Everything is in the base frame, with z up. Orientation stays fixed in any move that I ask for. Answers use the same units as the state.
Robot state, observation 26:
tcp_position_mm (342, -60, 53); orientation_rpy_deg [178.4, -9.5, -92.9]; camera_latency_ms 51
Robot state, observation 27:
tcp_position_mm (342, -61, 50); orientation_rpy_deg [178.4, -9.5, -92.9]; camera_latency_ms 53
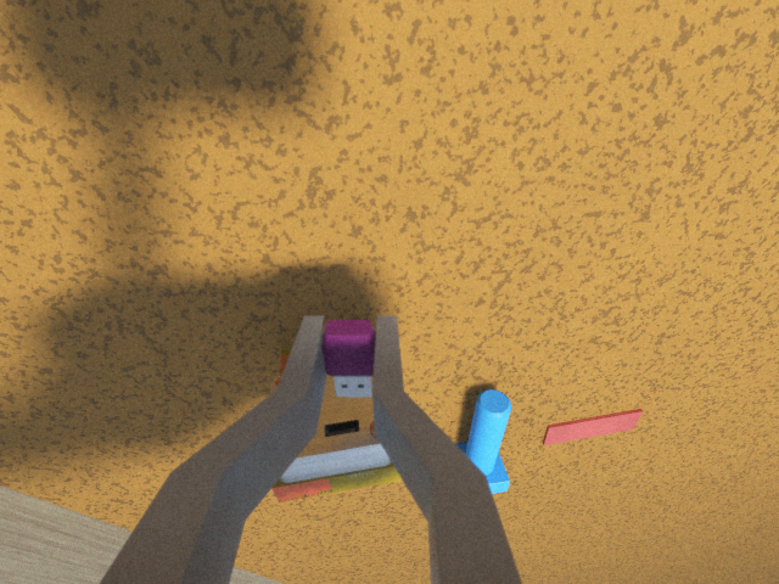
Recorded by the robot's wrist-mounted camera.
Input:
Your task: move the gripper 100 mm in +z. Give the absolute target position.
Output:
(342, -61, 150)

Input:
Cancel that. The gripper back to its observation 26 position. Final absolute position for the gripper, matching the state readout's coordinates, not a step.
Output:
(342, -60, 53)
